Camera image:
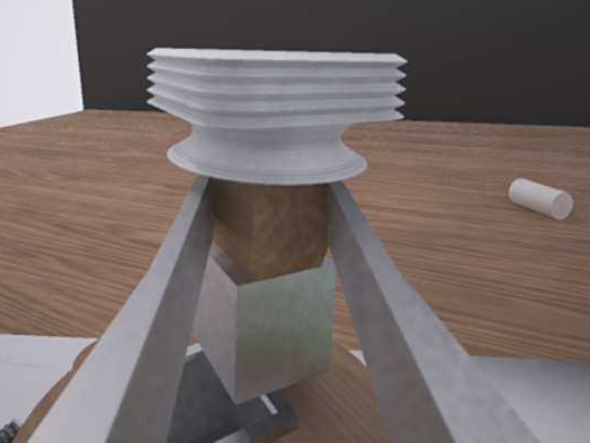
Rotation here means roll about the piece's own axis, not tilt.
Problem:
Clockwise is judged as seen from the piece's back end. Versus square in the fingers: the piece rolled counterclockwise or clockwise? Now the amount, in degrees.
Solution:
29 degrees counterclockwise
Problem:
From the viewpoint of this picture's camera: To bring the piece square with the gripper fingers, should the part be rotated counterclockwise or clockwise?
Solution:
clockwise
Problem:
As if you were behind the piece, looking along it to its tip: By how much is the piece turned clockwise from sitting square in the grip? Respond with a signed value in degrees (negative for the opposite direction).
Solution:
-29
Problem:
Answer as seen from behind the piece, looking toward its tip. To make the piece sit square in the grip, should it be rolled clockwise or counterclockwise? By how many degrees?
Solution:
29 degrees clockwise
